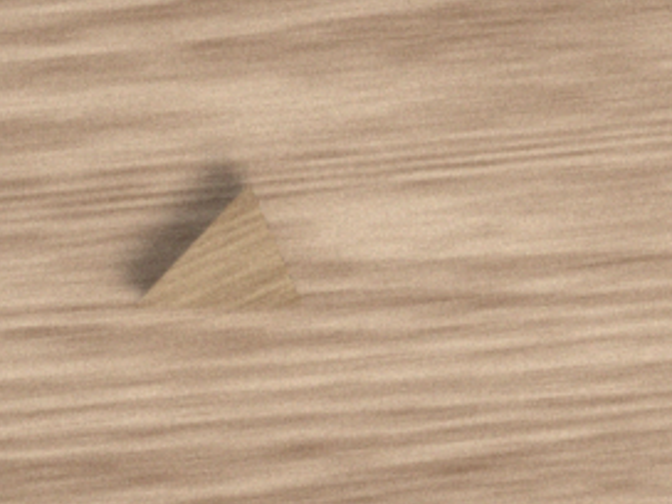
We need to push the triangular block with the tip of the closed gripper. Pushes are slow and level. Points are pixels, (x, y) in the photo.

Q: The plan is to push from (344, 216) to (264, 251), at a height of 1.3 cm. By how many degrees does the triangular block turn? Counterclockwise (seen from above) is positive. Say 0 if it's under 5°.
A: 0
